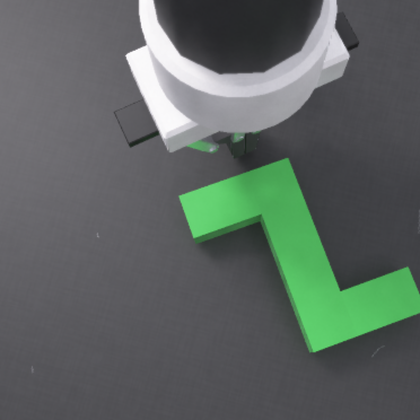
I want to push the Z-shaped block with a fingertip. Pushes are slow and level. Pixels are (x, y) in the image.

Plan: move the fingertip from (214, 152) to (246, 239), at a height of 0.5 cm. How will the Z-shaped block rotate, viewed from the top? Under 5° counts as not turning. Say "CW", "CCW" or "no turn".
CCW
